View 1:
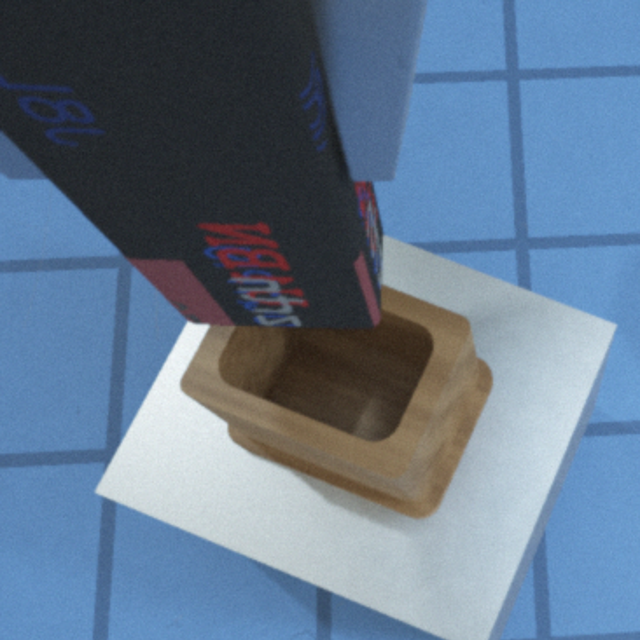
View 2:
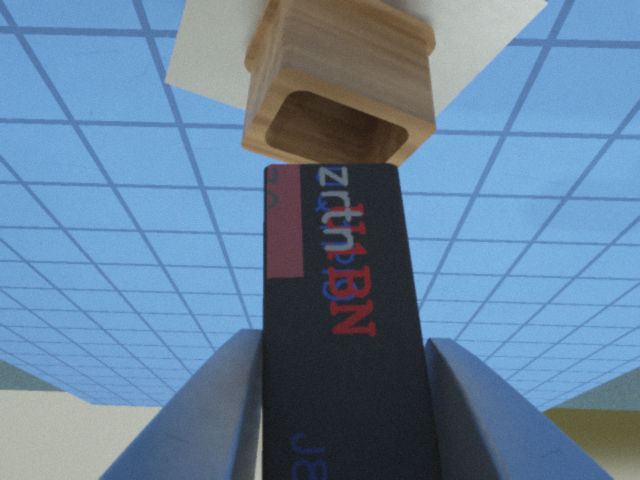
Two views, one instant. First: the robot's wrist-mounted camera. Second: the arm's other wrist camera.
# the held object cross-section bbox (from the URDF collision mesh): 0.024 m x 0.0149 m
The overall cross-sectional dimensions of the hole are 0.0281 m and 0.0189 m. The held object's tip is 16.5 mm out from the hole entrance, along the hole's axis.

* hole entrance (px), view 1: (326, 354)
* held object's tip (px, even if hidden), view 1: (287, 273)
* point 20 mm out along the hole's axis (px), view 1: (288, 303)
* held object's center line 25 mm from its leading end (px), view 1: (237, 180)
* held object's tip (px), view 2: (328, 184)
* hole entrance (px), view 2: (335, 137)
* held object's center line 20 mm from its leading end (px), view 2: (335, 283)
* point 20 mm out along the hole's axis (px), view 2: (334, 216)
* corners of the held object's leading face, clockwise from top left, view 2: (267, 164), (395, 163), (382, 202), (269, 204)
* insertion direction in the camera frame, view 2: [0.03, -0.87, 0.49]
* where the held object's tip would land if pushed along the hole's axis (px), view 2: (330, 119)
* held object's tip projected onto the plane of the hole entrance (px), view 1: (318, 318)
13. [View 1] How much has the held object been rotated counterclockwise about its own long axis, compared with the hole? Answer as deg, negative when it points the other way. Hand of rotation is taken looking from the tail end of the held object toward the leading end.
23
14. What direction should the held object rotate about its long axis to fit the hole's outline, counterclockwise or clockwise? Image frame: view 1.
clockwise
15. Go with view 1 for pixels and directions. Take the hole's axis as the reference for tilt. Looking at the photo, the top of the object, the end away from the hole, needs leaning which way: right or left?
left
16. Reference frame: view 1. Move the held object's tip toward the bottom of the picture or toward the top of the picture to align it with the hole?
down
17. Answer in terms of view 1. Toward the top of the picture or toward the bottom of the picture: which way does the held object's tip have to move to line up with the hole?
down
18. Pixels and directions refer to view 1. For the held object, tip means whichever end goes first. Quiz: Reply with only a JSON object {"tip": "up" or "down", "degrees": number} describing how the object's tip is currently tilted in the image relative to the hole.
{"tip": "up", "degrees": 2}
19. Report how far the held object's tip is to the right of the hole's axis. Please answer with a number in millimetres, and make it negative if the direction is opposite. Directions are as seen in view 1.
-2
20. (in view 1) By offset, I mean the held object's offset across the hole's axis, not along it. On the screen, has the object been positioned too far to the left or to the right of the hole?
It has been positioned too far to the left.
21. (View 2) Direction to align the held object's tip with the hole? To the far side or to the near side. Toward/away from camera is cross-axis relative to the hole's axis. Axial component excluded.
far side
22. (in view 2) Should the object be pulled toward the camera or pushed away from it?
pushed
